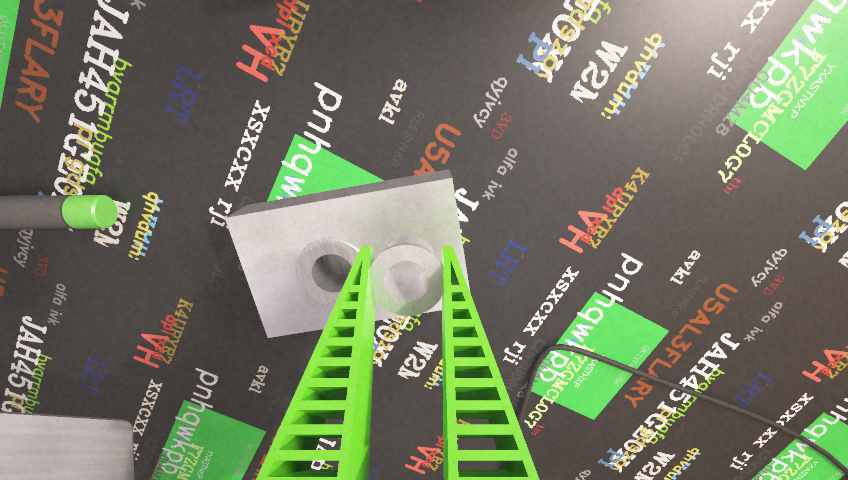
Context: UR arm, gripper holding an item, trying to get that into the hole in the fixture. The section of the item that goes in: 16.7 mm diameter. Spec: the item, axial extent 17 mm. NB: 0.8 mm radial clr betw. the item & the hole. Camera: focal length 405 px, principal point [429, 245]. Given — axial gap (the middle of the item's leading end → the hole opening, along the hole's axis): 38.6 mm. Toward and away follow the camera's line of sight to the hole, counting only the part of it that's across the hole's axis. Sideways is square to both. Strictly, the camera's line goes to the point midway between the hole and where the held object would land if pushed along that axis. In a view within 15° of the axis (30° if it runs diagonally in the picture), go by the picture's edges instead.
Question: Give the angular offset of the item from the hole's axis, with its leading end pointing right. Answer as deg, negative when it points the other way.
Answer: 1
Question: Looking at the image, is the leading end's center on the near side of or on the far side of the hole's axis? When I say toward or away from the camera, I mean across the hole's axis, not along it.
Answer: near side
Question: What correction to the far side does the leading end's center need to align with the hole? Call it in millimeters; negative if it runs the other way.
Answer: 33
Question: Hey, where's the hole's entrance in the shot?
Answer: [332, 273]
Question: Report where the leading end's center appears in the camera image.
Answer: [409, 259]
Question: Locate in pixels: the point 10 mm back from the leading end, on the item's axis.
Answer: [408, 271]
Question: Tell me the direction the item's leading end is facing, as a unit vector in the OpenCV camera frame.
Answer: [0.00, -0.34, 0.94]
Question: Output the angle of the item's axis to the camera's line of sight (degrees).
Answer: 22°
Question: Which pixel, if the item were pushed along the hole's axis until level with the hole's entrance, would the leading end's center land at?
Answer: [412, 225]
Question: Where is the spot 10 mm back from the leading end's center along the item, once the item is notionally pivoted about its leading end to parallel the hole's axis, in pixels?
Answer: [408, 271]
